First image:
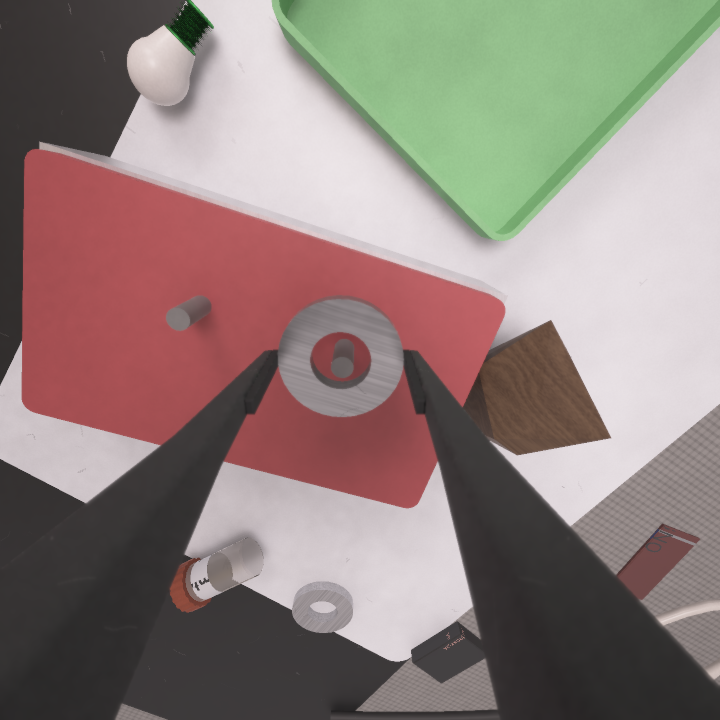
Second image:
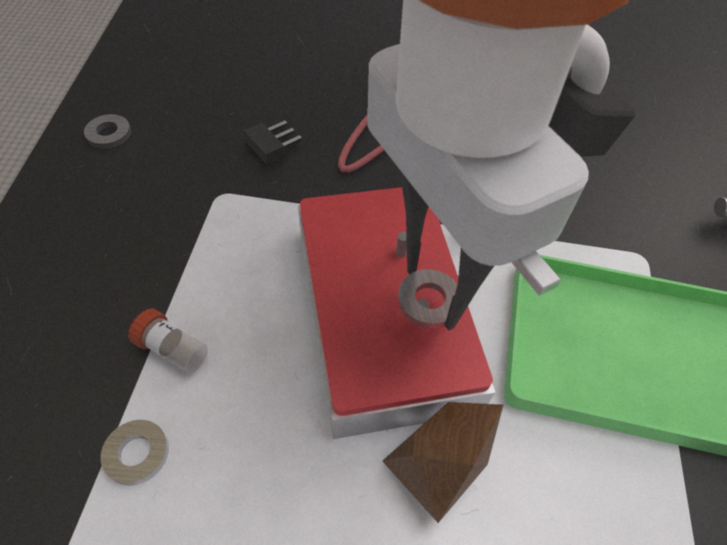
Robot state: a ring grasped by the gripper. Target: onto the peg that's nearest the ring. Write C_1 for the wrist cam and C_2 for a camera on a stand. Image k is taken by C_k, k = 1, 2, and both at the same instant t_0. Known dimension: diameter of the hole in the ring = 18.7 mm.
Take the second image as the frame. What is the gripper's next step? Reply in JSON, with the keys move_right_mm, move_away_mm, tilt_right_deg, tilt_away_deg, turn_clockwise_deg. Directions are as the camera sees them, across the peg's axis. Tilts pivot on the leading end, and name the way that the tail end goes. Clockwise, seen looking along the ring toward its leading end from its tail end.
{"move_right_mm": -3.2, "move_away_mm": -3.2, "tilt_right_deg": 0, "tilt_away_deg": 0, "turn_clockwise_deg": 0}
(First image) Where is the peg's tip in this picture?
(342, 367)
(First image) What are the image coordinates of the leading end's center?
(341, 354)
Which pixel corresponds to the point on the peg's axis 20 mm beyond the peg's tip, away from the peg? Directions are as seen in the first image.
(339, 394)
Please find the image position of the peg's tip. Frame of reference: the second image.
(422, 304)
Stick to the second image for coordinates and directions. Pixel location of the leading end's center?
(429, 300)
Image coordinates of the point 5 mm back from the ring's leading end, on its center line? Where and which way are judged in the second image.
(430, 296)
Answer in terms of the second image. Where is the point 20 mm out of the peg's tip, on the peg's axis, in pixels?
(427, 286)
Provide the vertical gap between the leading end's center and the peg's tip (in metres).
0.0001
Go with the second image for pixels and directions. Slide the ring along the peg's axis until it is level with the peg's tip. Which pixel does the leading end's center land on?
(429, 301)
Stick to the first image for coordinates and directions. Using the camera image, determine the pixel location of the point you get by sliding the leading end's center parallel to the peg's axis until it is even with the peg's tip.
(341, 354)
